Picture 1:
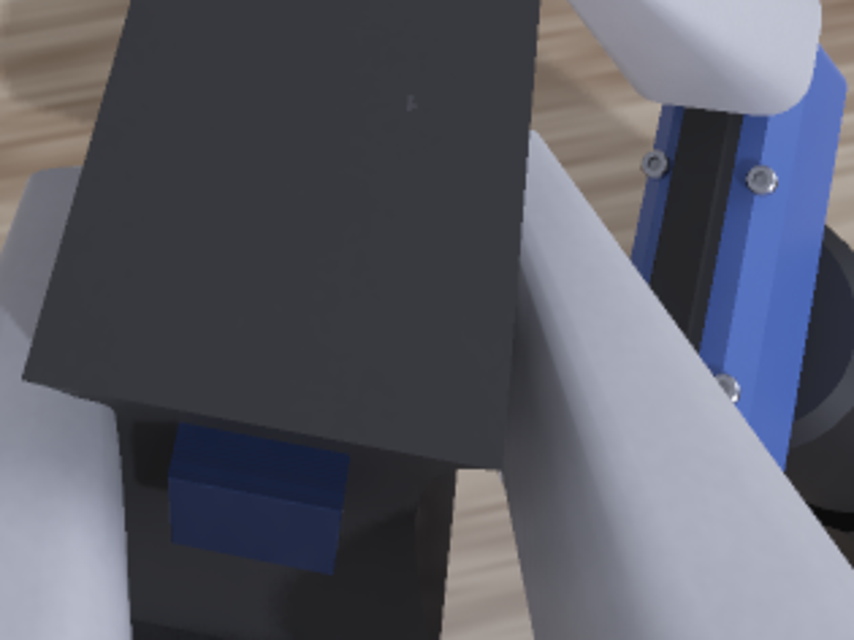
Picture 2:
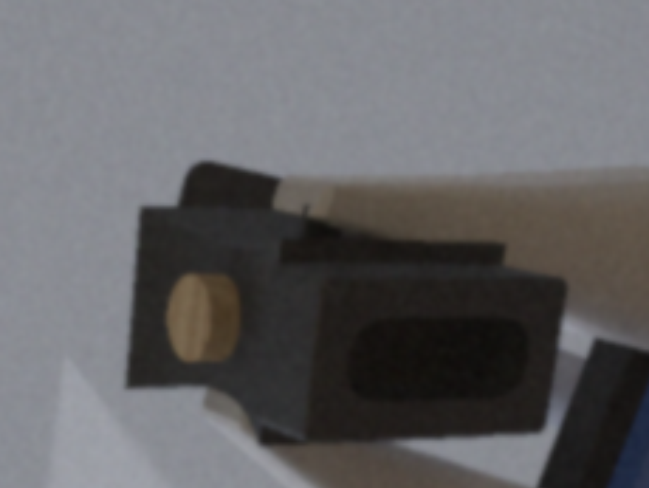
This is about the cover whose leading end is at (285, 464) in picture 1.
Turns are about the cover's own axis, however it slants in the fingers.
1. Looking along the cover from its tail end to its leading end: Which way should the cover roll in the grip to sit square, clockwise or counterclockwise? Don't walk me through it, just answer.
counterclockwise

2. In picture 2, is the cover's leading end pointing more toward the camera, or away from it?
toward

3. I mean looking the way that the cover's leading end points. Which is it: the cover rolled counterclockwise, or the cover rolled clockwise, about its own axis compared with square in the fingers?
clockwise

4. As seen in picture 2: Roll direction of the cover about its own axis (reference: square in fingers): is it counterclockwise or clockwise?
counterclockwise
